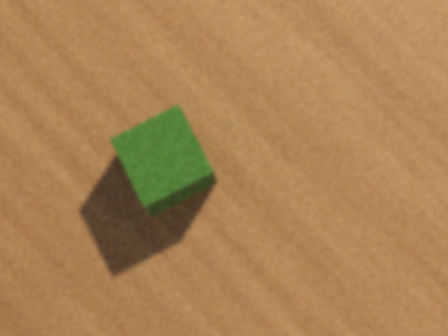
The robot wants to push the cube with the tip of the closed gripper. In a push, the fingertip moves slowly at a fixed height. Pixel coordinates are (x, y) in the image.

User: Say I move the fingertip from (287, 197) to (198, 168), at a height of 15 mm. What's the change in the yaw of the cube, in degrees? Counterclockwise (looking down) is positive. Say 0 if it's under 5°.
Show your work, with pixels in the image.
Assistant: In the image, it goes mostly left.
The center of mass is at (164, 161).
The push's line passes through the center of mass.
Pushing left, through the center of mass, slides it with almost no turn.
Answer: 0
